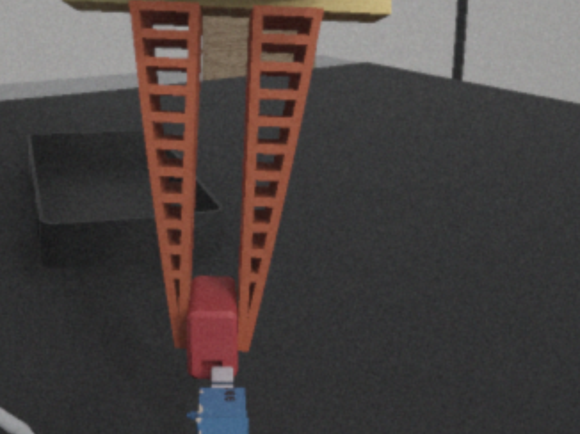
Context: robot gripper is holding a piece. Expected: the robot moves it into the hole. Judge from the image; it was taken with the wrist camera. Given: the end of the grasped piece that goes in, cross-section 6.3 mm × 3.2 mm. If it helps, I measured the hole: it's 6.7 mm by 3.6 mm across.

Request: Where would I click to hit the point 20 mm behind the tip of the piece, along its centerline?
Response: [222, 405]
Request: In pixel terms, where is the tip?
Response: [222, 371]
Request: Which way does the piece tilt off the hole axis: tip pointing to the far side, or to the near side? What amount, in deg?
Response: 0°
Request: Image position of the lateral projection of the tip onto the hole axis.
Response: [211, 368]
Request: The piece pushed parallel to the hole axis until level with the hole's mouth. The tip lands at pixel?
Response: [222, 368]
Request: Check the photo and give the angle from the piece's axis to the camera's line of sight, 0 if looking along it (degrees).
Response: 30°
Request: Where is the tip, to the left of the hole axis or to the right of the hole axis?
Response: right
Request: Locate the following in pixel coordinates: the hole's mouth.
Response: [212, 365]
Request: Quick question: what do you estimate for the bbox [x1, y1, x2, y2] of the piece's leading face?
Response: [212, 367, 232, 375]
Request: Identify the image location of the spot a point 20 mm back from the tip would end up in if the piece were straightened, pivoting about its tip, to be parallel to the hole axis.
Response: [222, 405]
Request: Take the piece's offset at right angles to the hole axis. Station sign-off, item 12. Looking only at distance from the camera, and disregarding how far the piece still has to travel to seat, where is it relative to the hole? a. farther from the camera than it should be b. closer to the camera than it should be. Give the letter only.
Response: a
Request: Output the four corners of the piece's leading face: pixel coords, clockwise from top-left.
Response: [212, 367], [232, 367], [232, 375], [212, 375]
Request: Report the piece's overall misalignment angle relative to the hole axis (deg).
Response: 0°
